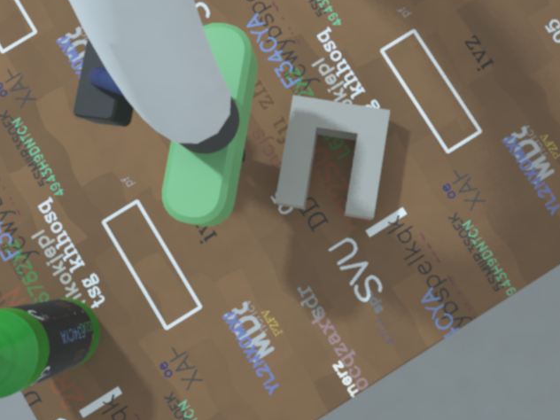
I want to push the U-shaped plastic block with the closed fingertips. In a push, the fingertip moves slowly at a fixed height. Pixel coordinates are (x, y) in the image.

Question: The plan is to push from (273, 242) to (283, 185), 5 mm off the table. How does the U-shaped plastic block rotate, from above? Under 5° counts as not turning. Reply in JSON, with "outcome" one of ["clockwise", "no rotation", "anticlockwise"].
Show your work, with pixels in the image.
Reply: In the image, it goes mostly up.
The center of mass is at (333, 152).
The push's line passes left of the center of mass.
Pushing up, left of the center of mass, turns it clockwise.
Answer: {"outcome": "clockwise"}
